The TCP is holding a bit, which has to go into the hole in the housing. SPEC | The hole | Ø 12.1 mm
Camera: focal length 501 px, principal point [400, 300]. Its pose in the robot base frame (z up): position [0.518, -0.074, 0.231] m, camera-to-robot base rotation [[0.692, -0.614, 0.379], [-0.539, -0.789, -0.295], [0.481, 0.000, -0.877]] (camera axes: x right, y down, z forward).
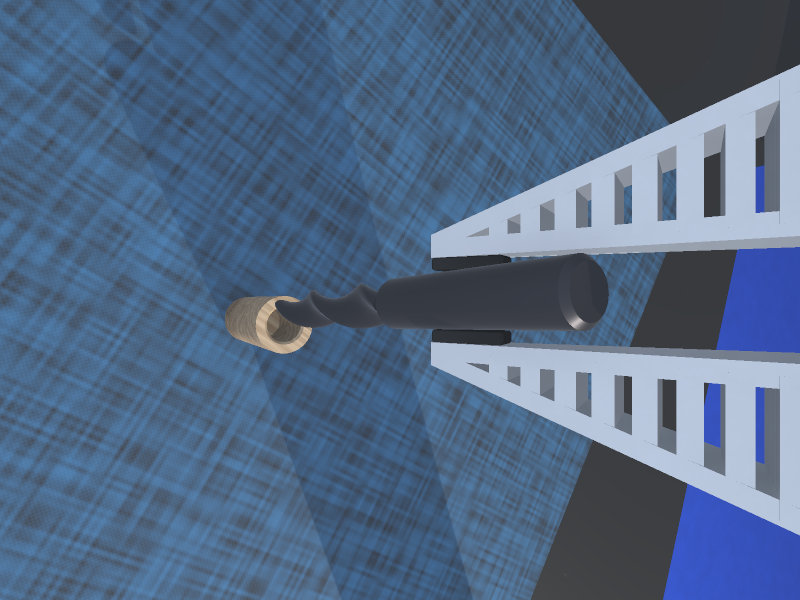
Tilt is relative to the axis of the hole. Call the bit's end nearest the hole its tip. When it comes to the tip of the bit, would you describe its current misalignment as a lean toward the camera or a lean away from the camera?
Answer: Toward
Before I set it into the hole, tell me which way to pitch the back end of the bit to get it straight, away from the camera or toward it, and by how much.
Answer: Toward the camera by 5°
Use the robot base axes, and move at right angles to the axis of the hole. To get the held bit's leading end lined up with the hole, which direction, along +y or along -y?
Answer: -y
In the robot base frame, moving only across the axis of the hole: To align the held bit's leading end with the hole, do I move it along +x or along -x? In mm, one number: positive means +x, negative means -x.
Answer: -3
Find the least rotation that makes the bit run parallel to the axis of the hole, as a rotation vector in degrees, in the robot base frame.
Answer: [-2, -6, 0]
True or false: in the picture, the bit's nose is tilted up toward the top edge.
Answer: False
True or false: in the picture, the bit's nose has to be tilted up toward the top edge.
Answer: True
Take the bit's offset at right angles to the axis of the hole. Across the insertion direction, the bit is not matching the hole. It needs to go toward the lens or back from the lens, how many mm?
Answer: Back from the lens, 1 mm.
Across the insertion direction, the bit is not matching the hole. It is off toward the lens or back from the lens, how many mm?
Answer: Toward the lens, 1 mm.
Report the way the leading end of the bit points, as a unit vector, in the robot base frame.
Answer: [-0.10, 0.03, -0.99]
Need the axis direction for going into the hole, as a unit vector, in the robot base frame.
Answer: [0.00, 0.00, -1.00]
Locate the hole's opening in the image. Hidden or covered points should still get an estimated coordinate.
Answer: [284, 324]
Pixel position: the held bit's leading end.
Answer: [290, 310]
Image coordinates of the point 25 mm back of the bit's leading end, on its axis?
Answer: [322, 308]
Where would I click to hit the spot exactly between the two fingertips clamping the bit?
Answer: [437, 300]
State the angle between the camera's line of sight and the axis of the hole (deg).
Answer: 16
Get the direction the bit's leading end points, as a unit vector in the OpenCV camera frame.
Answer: [-0.56, 0.04, 0.82]
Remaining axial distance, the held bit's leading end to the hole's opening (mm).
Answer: 6 mm
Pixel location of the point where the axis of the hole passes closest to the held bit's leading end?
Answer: [290, 325]
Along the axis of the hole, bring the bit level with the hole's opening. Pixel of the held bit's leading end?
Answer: [284, 309]
